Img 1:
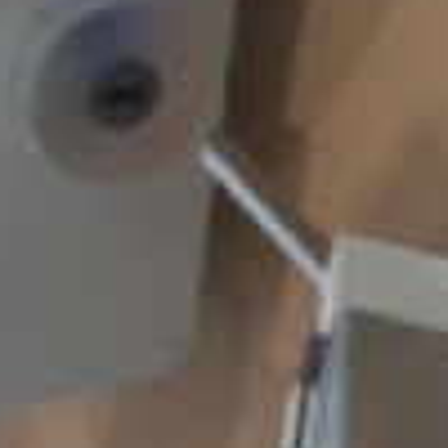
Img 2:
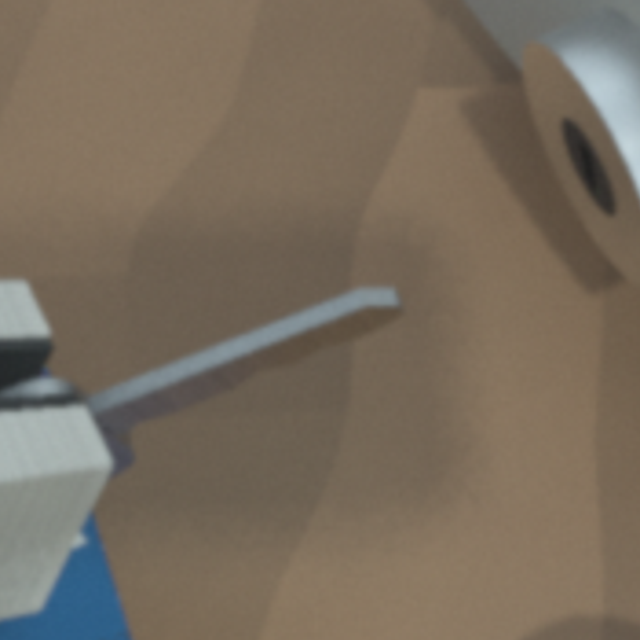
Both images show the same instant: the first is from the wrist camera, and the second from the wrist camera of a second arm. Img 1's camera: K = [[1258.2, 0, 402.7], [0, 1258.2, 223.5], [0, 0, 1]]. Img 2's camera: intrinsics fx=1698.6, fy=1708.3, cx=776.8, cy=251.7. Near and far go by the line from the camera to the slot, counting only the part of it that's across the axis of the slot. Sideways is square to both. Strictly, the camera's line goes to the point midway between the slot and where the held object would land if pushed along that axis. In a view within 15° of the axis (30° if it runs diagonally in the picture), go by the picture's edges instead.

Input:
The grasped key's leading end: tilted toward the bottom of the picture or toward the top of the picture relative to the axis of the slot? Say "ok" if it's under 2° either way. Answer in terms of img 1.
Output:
up
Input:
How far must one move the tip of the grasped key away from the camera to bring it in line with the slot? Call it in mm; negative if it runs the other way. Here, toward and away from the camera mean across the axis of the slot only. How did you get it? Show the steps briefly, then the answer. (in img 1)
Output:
Img 1: leading end at [208, 135], slot at [125, 95]
Img 2: leading end at [399, 301], slot at [588, 167]
Let g be the gap along the axis, d the offset away from img 1's camera, and s the offset downward in img 1
s ≈ -3.8 mm
In img 1 it looks 12.1 mm out along the axis: 0.58 g + 0.82 d + 0.01 s = 12.1
In img 2 it looks 24.4 mm out along the axis: 0.97 g + 0.25 d = 24.4
Solving: g = 26.1 mm, d = -3.7 mm
=> 3.7
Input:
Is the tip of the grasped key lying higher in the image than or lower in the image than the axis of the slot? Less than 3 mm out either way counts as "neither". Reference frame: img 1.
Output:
higher
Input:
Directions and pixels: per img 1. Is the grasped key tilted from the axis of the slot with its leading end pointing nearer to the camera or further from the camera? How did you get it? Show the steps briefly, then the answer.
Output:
If it were straight, the grasped key would be seen about 39° from end-on
It's seen about 58° from end-on
Its tail end leans 58 - 39 = 19° further from the camera, so its leading end points nearer to the camera
=> nearer
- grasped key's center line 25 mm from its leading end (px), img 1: [318, 253]
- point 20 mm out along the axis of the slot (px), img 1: [184, 150]
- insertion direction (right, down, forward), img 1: [-0.58, -0.47, 0.66]
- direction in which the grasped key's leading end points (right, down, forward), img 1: [-0.65, -0.65, 0.39]
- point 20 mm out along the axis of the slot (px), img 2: [430, 245]
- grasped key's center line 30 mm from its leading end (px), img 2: [137, 405]
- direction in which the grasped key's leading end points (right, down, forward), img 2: [0.93, -0.37, 0.01]
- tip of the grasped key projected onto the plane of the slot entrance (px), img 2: [611, 195]
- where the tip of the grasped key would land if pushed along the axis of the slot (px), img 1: [127, 63]
